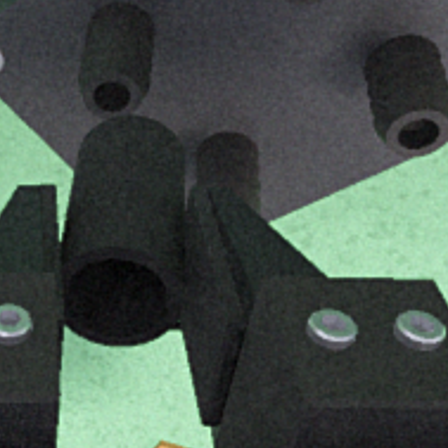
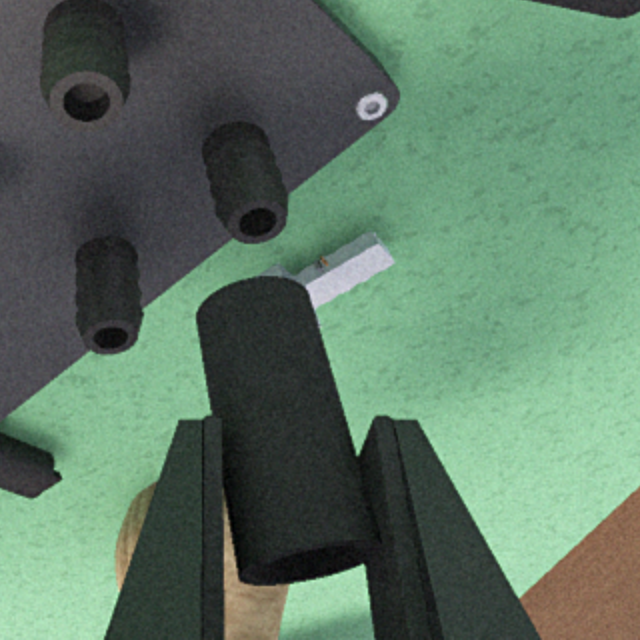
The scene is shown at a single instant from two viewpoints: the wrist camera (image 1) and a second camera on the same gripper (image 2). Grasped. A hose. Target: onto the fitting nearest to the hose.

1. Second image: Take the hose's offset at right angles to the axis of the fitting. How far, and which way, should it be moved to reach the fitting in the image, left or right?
4 mm right

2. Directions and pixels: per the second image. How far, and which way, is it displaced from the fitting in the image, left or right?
4 mm left

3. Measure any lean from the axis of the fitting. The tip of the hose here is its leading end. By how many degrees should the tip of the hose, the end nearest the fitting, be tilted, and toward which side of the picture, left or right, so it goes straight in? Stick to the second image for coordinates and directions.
2° to the left

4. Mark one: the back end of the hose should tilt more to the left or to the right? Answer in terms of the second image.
right

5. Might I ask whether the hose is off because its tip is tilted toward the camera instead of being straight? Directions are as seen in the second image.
Yes
